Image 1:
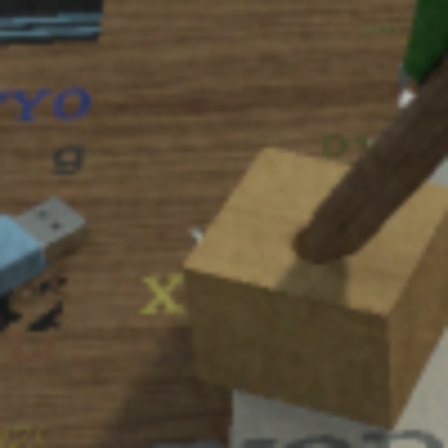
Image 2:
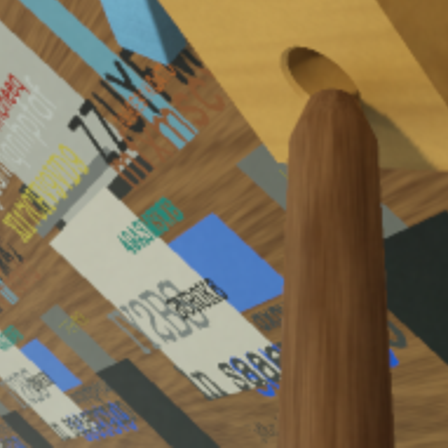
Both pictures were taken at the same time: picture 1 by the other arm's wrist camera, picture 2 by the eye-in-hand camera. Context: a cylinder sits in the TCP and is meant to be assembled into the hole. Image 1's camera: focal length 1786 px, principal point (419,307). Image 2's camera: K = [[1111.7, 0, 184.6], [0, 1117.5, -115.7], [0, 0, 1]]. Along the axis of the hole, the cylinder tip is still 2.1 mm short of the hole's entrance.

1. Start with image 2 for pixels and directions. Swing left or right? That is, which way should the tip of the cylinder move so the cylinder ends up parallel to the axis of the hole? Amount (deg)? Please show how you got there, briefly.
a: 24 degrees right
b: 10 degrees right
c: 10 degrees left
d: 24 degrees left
Tip at (332,109)
30 mm back along its center line: (334,305)
If it were straight, that would be at (196,291)
The difference has a component of 115.1 px right
At about 9.35 px/mm, that's 115.1 / 9.35 = 12.3 mm
Its tail end leans asin(12.3 / 30) = 24° that way, so its tip points left
Answer: a

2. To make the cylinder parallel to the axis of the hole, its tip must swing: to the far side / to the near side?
Near side
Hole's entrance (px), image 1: (321,240)
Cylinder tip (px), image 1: (325,243)
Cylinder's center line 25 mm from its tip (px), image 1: (378,184)
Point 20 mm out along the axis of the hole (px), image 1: (314,157)
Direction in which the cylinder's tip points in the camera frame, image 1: [-0.42, 0.38, 0.82]
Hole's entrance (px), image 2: (320,83)
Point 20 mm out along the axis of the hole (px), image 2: (233,195)
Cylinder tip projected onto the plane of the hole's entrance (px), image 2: (341,97)
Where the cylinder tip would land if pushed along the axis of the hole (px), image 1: (325,251)

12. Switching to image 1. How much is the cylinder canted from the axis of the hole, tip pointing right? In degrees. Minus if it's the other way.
-24

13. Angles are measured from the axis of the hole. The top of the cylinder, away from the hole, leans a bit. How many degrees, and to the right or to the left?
24° to the right

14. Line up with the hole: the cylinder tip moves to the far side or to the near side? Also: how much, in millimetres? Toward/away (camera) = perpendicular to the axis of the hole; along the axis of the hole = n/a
Far side, 3.2 mm

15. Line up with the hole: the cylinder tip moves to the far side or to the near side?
Far side
